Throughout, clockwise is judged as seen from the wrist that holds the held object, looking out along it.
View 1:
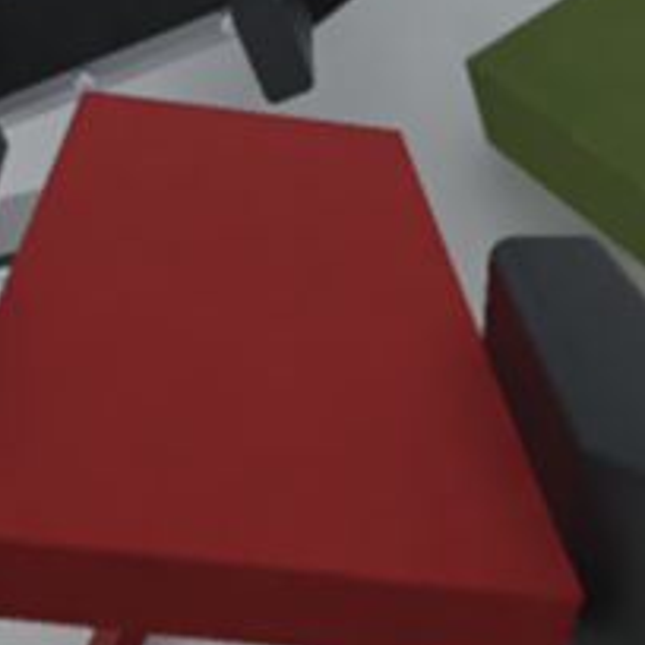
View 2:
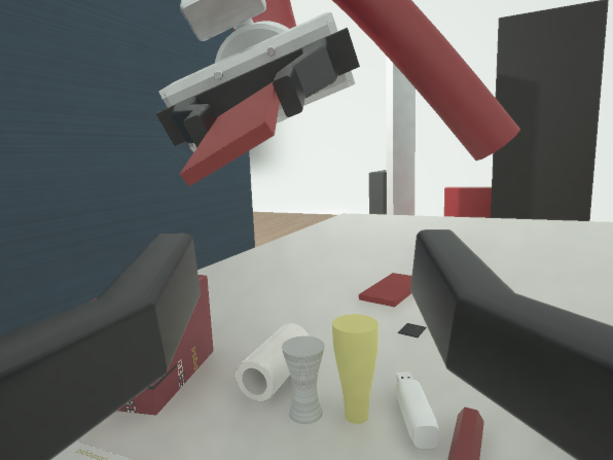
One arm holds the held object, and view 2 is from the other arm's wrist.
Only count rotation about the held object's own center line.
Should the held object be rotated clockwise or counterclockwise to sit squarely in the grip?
Counterclockwise
